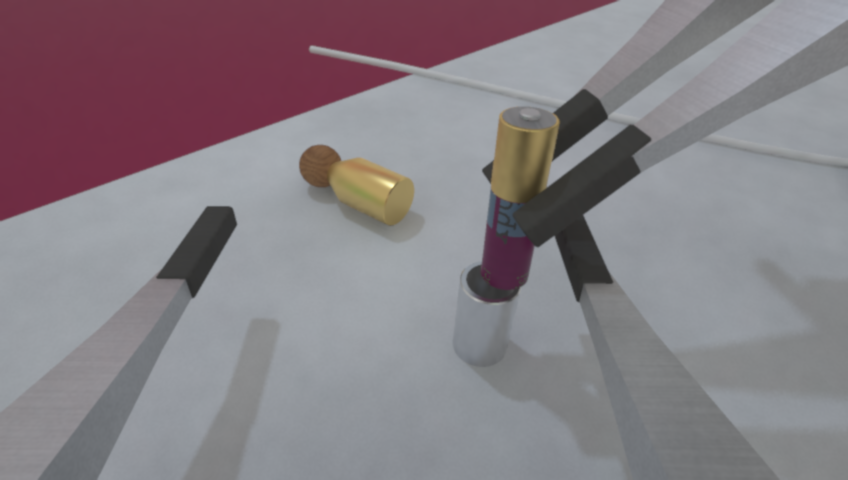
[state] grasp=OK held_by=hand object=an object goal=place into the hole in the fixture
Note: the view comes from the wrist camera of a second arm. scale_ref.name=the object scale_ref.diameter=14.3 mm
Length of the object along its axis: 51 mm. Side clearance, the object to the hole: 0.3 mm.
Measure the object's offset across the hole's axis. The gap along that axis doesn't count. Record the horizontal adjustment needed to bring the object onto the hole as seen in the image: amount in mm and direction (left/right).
3.6 mm left

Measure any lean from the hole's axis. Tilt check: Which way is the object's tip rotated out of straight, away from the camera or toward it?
The tip is rotated 3° toward the camera.

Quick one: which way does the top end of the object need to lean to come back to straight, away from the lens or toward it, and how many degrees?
Toward the lens, 3°

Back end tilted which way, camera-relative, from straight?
Away from the camera.

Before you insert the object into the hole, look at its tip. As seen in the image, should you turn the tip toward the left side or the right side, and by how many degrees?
The left side, 2 degrees

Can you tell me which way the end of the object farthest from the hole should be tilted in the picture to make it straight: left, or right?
Right

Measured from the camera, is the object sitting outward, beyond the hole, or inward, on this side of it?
Outward

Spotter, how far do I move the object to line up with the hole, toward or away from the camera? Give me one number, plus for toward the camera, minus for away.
+2.4 mm
